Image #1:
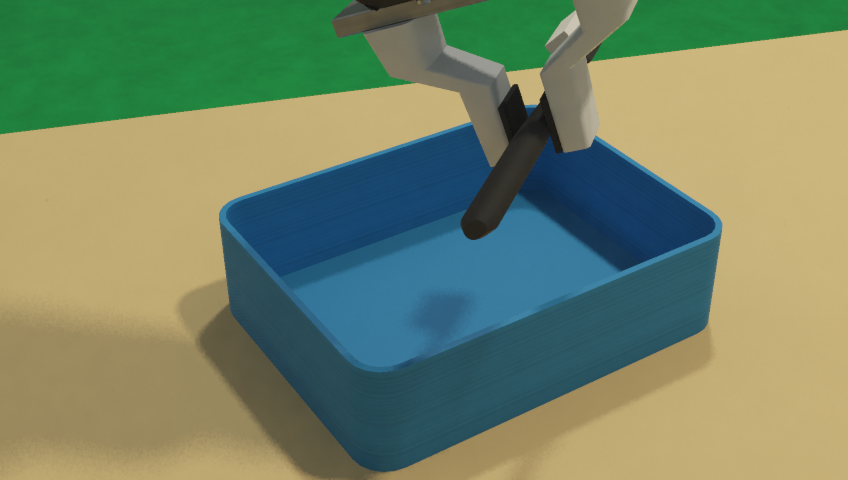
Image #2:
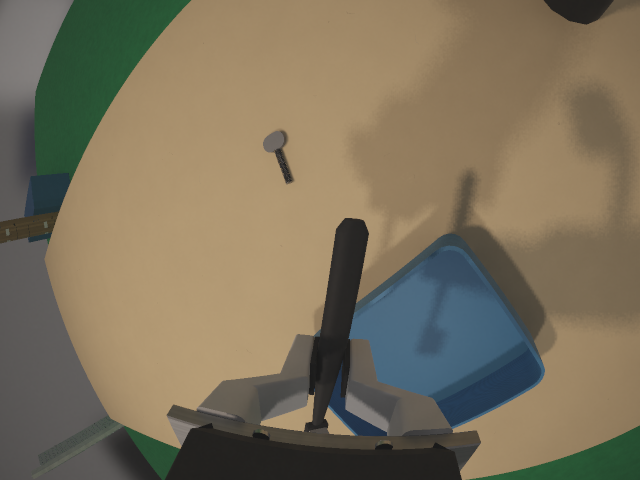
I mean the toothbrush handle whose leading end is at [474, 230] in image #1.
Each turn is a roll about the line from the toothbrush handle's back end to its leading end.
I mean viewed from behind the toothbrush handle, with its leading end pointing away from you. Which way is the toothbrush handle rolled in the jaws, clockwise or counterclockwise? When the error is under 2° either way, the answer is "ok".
clockwise

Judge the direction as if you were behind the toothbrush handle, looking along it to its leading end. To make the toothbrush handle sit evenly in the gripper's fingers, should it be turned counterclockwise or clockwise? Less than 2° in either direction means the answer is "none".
counterclockwise
